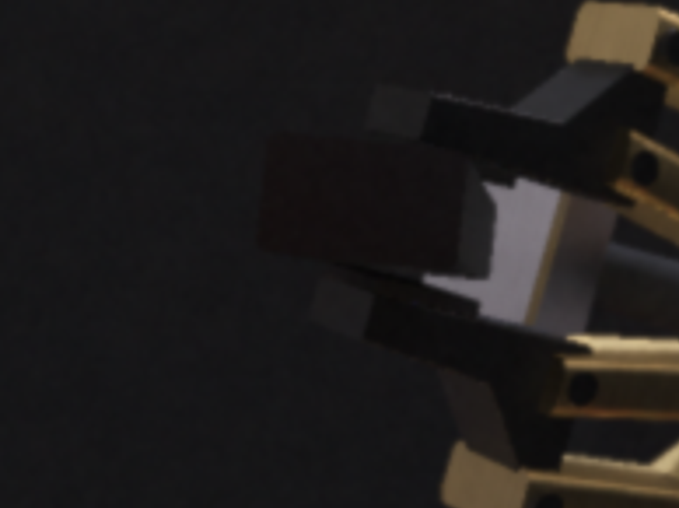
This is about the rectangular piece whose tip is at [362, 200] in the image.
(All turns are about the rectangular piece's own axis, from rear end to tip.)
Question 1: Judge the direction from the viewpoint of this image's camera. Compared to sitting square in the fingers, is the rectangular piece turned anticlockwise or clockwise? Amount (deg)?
anticlockwise, 10.0 degrees
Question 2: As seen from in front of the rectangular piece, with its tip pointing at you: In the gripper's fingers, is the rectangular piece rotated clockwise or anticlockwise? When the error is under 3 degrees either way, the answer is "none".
anticlockwise
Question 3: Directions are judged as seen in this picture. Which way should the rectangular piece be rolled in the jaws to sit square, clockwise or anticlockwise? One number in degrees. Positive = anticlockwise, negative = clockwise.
-10.0
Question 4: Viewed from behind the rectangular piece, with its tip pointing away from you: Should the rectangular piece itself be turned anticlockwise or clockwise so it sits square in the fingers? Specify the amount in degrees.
anticlockwise, 10.0 degrees
